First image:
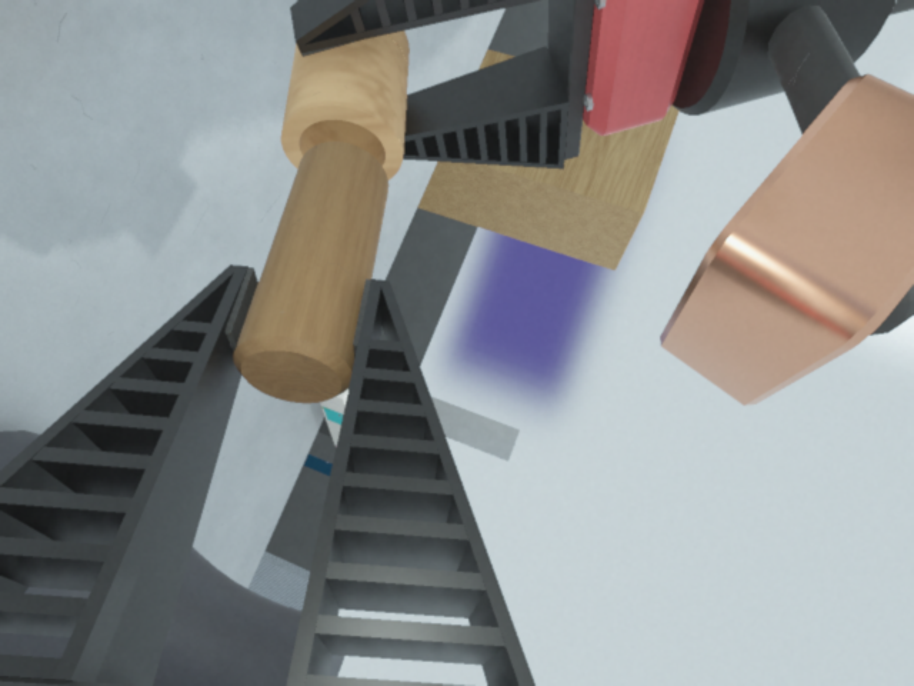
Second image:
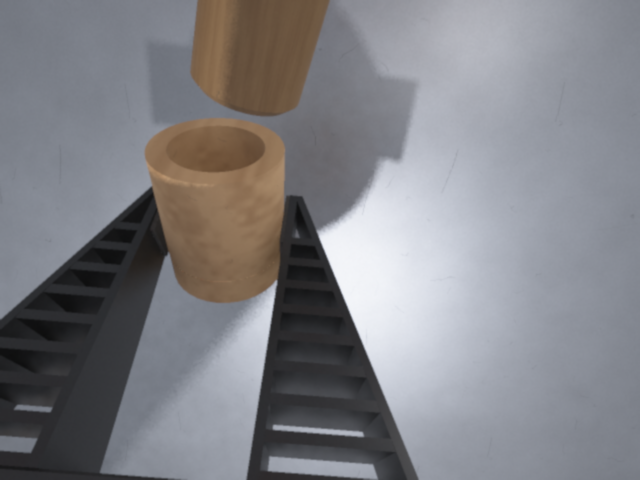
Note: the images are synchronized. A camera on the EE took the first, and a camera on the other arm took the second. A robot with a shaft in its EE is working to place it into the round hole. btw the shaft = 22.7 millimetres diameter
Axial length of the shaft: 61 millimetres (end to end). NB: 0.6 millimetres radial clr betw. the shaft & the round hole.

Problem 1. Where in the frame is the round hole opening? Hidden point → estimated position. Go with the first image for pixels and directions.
[343, 151]
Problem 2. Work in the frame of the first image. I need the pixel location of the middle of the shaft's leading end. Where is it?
[345, 176]
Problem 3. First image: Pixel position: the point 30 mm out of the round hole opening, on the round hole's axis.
[332, 243]
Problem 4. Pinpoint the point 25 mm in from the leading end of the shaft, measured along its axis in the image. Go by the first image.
[327, 245]
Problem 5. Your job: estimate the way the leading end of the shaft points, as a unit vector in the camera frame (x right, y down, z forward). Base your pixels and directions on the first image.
[0.05, -0.82, 0.57]
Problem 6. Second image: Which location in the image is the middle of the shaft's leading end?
[245, 93]
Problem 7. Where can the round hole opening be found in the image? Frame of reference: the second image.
[217, 146]
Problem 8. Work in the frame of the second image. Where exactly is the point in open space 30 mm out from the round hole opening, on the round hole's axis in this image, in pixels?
[201, 7]
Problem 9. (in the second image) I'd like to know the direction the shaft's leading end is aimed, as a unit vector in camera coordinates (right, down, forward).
[-0.32, 0.70, 0.64]
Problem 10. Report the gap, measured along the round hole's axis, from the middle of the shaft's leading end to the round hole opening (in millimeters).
16.0
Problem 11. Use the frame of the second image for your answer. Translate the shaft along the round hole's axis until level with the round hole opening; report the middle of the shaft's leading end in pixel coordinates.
[248, 160]
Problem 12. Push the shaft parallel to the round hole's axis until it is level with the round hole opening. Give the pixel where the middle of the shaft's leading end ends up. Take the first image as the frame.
[350, 126]
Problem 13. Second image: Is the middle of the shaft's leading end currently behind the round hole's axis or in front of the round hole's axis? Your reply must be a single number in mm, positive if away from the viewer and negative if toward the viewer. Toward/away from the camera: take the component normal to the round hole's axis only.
-7.2
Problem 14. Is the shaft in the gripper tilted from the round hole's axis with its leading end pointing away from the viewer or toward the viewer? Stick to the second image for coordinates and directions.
Away
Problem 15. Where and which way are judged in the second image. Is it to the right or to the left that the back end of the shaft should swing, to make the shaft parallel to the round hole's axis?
Left
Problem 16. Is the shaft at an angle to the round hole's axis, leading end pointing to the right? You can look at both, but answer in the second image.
No
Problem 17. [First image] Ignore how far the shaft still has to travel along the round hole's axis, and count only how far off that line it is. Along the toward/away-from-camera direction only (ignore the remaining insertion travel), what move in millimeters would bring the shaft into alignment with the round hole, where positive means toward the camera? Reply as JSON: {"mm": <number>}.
{"mm": -10.2}
